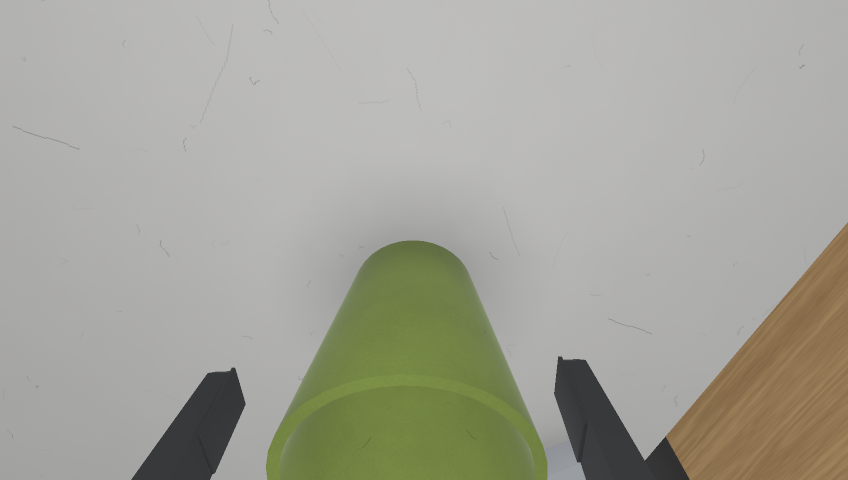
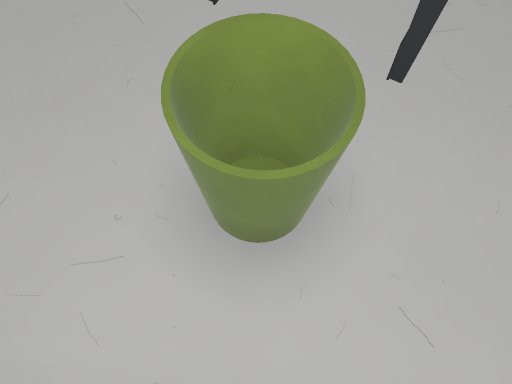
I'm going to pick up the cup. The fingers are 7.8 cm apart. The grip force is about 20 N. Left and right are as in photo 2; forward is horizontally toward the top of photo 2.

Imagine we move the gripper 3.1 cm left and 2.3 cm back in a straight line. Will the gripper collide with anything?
Yes
